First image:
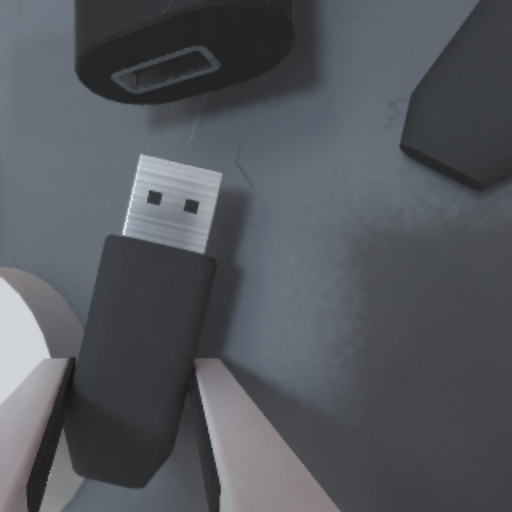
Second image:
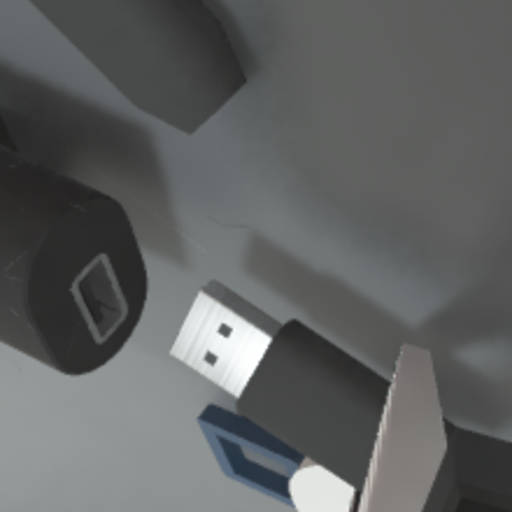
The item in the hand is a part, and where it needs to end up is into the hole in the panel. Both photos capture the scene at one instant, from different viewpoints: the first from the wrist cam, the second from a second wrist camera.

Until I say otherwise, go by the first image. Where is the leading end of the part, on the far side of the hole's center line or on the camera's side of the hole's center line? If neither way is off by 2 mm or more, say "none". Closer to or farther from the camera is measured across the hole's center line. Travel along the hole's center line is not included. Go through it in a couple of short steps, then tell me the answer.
The first image: tip at (181,164), hole at (164,71)
The second image: tip at (190,315), hole at (101,299)
Let g be the gap along the axis, d the offset away from the first image's camera, and s the offset to the right in the first image
s ≈ 2.0 mm
In the first image it looks 12.5 mm out along the axis: 0.88 g + 0.47 d - 0.01 s = 12.5
In the second image it looks -3.5 mm across the axis (down is positive): -0.61 d - 0.79 s = -3.5
Solving: g = 12.5 mm, d = 3.1 mm
Final answer: far side

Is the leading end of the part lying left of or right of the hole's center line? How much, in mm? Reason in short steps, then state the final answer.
Tip at (181,164), hole at (164,71)
Gap along the axis ≈ 12.4 mm
Pushed straight in, it lands at (178,82)
Its miss has a component of 13.9 px right
Scale that way ≈ 7.01 px/mm
Offset = 13.9 / 7.01 = 2.0 mm
Final answer: right, 2.0 mm

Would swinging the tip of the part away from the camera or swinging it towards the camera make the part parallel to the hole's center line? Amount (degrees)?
away, 7°

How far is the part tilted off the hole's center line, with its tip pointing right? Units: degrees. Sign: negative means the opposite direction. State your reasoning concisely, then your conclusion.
Tip at (181,164)
30 mm back along its center line: (134,366)
If it were straight, that would be at (187,376)
The difference has a component of 53.6 px left
At about 7.04 px/mm, that's 53.6 / 7.04 = 7.6 mm
Its rear end leans asin(7.6 / 30) = 15° that way, so its tip points right
Final answer: 15

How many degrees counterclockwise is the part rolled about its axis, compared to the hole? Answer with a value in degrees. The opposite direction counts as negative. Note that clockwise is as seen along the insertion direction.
-31

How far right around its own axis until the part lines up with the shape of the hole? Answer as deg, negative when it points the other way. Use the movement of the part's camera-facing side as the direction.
-31
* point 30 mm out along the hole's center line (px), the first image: (170,285)
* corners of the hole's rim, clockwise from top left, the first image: (116,76), (198,49), (214,66), (136,90)
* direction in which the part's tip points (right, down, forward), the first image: [0.22, -0.97, -0.04]
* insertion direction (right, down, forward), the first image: [-0.02, -1.00, 0.09]
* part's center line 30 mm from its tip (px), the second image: (368,433)
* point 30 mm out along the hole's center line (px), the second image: (283,389)
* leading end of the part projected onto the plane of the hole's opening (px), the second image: (117,280)
